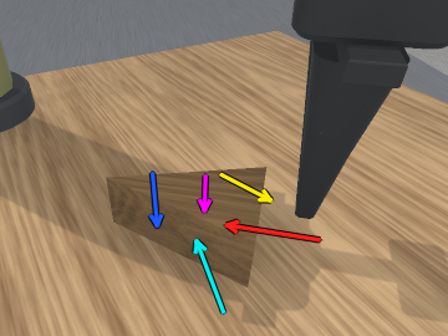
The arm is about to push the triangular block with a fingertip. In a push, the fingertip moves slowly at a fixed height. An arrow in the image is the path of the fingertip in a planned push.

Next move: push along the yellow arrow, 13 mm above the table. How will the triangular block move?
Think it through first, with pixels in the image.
The push goes from (221, 174) to (270, 200).
In the image, it goes mostly right.
The center of mass is at (206, 215). Projected to the push's height, it's at (205, 219).
The push's line passes above the center of mass.
Pushing right, above the center of mass, turns it clockwise.
Answer: It slides, and turns clockwise by about 20° (seen from above).
